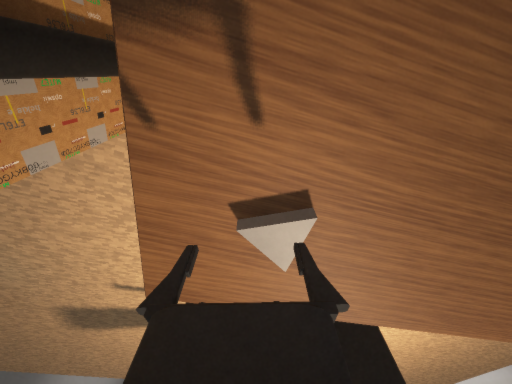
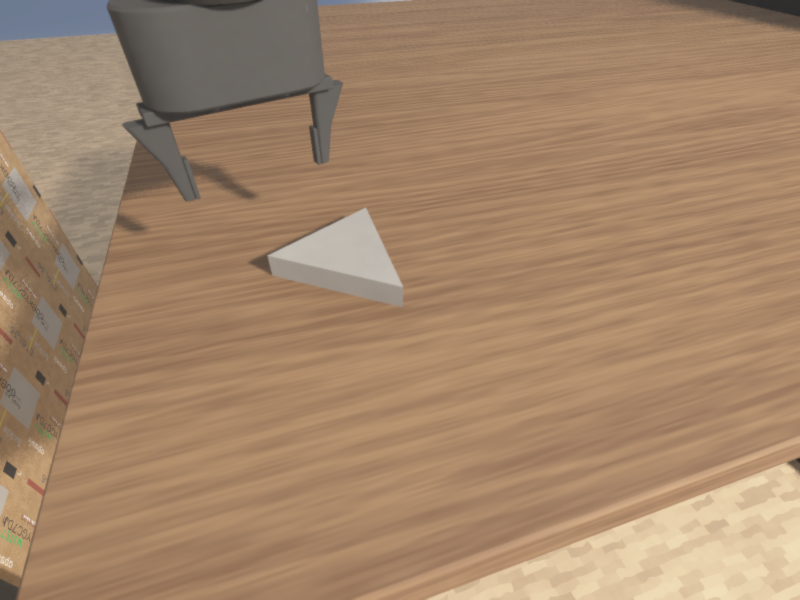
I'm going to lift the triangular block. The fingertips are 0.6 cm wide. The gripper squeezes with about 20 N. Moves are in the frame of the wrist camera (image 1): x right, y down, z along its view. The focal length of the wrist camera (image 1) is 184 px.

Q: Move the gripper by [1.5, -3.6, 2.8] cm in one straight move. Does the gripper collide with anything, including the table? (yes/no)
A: no

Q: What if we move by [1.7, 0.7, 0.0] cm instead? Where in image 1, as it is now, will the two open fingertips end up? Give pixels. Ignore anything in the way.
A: [221, 257] and [317, 255]

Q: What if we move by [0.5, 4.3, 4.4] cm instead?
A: [217, 278] and [289, 277]

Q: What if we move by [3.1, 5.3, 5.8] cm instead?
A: [245, 281] and [311, 279]

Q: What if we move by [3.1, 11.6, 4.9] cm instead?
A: [245, 349] and [314, 348]

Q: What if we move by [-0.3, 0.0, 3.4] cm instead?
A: [206, 236] and [282, 234]

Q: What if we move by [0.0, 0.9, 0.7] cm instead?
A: [201, 255] and [291, 253]

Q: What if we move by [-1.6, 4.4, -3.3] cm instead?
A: [150, 345] and [276, 343]

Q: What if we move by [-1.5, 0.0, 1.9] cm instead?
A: [187, 240] and [270, 238]
